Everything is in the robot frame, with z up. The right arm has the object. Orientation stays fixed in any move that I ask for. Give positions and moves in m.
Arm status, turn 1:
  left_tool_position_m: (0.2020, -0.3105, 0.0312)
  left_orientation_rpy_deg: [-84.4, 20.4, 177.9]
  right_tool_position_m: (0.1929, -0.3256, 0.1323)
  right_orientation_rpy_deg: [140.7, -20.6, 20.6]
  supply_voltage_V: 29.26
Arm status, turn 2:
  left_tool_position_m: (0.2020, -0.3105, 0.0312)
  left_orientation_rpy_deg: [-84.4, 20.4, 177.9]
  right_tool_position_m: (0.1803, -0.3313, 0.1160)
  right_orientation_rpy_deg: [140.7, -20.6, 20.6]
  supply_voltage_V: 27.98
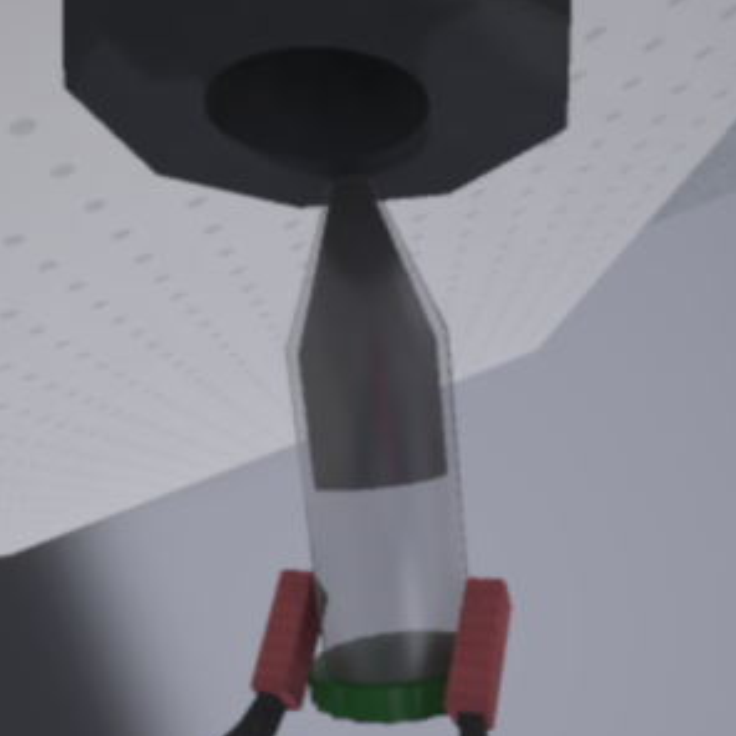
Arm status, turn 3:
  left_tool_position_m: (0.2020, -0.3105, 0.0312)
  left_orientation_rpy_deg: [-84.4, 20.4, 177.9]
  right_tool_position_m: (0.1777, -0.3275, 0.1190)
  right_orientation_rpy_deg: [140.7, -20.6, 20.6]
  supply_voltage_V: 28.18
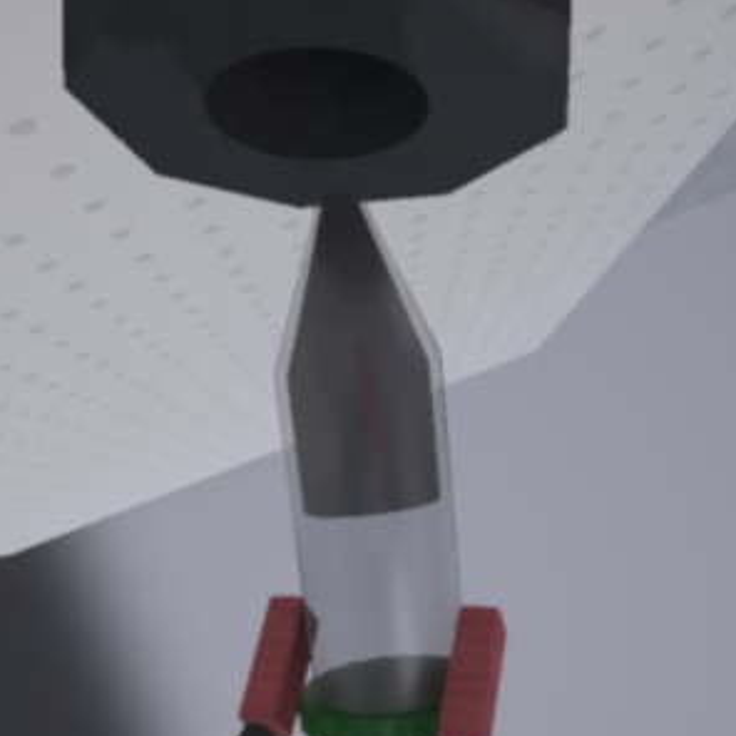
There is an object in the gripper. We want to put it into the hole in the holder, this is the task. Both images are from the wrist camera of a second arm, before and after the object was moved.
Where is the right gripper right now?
(0.1777, -0.3275, 0.1190)

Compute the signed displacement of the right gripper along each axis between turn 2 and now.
(-0.0026, 0.0038, 0.0030)

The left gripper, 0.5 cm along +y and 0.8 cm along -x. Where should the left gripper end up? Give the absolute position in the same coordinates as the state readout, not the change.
(0.1940, -0.3055, 0.0312)
